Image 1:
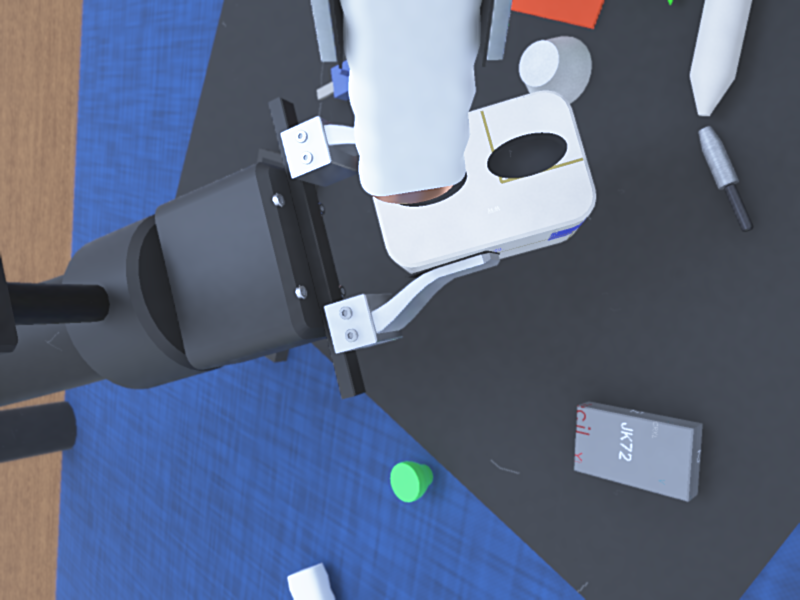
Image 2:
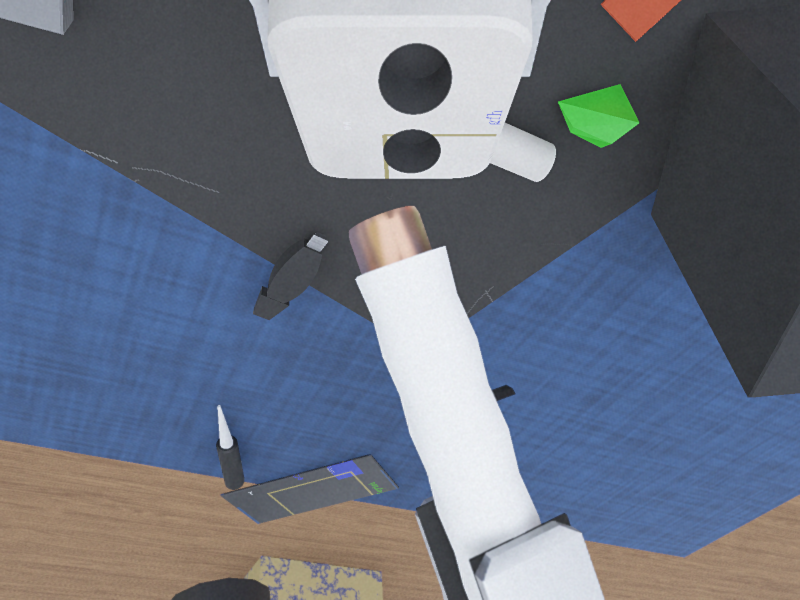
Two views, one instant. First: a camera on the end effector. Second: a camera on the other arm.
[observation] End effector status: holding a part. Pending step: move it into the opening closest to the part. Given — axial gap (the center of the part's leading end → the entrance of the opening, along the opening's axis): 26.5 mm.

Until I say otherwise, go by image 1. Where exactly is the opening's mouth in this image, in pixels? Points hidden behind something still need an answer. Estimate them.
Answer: [428, 184]
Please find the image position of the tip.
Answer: [412, 185]
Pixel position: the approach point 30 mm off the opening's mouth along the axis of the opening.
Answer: [417, 158]
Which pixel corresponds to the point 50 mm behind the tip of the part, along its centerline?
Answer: [411, 43]
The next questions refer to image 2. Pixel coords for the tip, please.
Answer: [381, 220]
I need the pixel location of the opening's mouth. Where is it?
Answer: [415, 82]
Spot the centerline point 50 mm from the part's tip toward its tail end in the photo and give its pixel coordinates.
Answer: [479, 501]
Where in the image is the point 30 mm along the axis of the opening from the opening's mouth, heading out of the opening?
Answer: [415, 246]
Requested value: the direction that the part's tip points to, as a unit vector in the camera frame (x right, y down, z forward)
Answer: [-0.33, -0.94, -0.04]
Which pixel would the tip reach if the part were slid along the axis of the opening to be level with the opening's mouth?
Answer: [382, 72]
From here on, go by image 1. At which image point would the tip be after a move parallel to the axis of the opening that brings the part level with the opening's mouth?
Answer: [422, 204]
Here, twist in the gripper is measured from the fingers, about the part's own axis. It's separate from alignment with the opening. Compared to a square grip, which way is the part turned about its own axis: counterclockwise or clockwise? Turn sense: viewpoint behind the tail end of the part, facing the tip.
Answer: counterclockwise
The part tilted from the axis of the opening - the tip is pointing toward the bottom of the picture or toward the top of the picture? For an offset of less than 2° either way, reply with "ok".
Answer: down
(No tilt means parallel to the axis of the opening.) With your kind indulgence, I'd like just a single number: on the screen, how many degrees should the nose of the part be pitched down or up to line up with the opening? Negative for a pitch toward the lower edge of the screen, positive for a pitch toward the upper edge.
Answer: +22°
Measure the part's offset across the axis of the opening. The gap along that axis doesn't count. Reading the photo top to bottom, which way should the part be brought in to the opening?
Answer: Toward the top
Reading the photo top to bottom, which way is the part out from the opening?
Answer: Toward the bottom
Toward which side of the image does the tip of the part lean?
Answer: Left
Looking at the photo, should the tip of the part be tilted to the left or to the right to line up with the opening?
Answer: To the right.
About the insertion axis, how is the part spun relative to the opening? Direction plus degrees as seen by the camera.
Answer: CW 3°
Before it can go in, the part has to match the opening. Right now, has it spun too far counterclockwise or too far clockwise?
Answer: clockwise
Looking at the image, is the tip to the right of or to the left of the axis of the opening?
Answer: left
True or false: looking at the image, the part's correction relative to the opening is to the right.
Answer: True
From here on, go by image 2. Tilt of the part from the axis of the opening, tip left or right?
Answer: left
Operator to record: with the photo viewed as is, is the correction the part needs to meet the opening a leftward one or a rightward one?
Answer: Rightward
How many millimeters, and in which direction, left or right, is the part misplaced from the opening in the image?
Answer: 6 mm, left
